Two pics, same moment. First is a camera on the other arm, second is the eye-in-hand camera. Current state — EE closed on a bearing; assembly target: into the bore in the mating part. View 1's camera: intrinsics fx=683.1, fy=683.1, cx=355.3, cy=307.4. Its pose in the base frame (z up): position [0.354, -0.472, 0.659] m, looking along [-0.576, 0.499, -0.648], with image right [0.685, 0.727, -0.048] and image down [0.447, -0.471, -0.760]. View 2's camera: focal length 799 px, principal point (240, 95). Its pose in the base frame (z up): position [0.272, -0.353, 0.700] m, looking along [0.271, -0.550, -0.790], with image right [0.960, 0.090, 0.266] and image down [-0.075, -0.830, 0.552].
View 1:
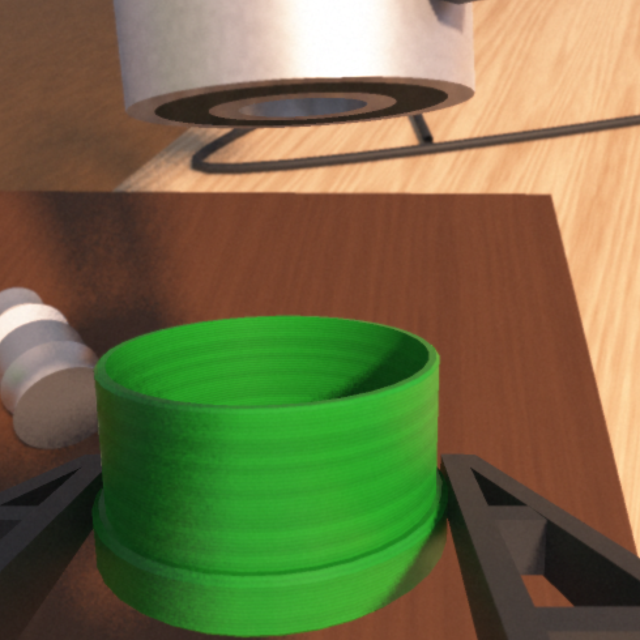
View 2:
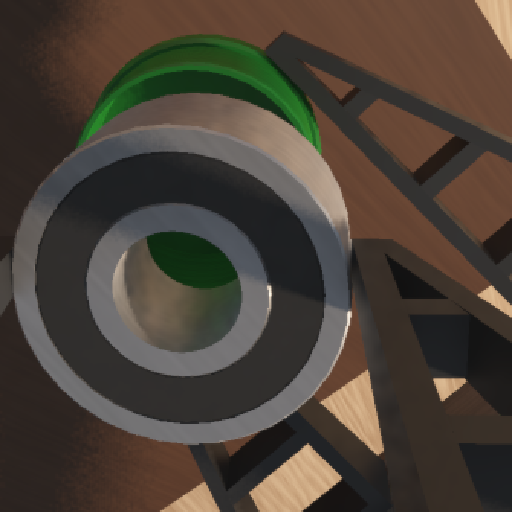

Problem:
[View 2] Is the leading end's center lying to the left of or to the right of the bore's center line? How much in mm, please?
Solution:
3.0 mm right

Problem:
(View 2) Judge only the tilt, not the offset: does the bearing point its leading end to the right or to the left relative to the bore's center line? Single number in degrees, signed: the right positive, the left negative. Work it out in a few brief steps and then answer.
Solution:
Leading end at (200, 237)
10 mm back along its center line: (186, 269)
If it were straight, that would be at (193, 269)
The difference has a component of 6.3 px to the left
At about 8.37 px/mm, that's 6.3 / 8.37 = 0.8 mm
Its rear end leans asin(0.8 / 10) = 5° that way, so its leading end points to the right
Final answer: 5

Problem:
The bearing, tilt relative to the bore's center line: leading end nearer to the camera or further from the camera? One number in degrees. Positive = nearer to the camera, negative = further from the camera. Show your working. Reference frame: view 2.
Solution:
If it were straight, the bearing would be seen about 23° from end-on
It's seen about 25° from end-on
Its rear end leans 25 - 23 = 2° further from the camera, so its leading end points nearer to the camera
Final answer: 2

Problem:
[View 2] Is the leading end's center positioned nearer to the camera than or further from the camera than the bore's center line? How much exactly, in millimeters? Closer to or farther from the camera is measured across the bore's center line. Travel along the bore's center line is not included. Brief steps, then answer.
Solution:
View 2: leading end at (200, 237), bore at (194, 184)
View 1: leading end at (303, 108), bore at (271, 351)
Let g be the gap along the axis, d the offset away from view 2's camera, and s the offset to the right in view 2
s ≈ 3.0 mm
In view 2 it looks 6.3 mm out along the axis: 0.33 g + 0.94 d - 0.03 s = 6.3
In view 1 it looks 27.8 mm out along the axis: 0.96 g - 0.1 d - 0.24 s = 27.8
Solving: g = 29.3 mm, d = -3.5 mm
Final answer: 3.5 mm nearer

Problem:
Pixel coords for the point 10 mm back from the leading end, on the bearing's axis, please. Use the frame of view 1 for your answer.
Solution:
(296, 16)

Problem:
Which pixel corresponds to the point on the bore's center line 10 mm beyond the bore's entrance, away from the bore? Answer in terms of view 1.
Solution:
(269, 272)

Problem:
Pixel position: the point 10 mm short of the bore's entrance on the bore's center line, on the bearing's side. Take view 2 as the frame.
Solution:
(187, 205)

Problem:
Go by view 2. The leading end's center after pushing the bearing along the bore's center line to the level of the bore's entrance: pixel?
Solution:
(216, 169)

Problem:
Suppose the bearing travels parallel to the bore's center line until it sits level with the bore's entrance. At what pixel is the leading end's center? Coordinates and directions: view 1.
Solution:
(307, 352)
